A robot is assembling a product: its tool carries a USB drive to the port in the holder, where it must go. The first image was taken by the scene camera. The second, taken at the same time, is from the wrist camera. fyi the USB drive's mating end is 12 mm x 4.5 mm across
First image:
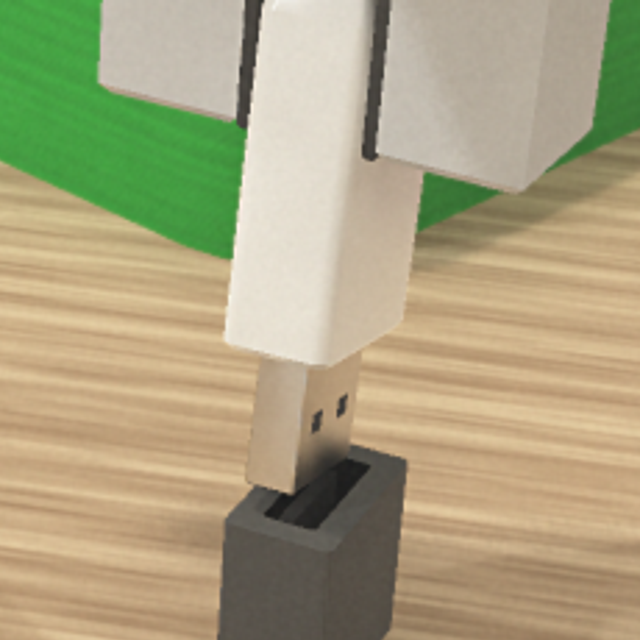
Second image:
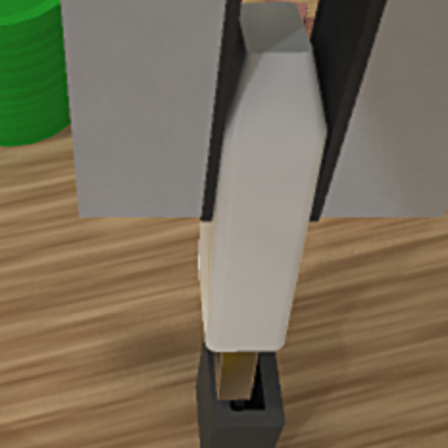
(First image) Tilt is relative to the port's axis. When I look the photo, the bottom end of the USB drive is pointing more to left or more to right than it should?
left
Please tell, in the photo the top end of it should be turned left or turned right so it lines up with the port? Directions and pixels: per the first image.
left
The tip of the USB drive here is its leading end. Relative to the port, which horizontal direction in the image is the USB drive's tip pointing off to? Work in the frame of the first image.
Left
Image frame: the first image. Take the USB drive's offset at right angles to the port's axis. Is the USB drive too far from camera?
Yes
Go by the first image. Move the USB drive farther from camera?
No
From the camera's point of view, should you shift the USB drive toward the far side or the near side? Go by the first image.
The near side
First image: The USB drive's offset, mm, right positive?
-1.9 mm
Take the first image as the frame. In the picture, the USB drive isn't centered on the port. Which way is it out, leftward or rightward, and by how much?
Leftward, 1.9 mm
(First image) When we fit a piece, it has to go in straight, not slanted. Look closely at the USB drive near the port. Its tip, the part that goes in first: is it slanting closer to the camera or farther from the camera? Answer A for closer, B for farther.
A
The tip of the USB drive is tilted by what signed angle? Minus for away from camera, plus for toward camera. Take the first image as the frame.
+10.4°
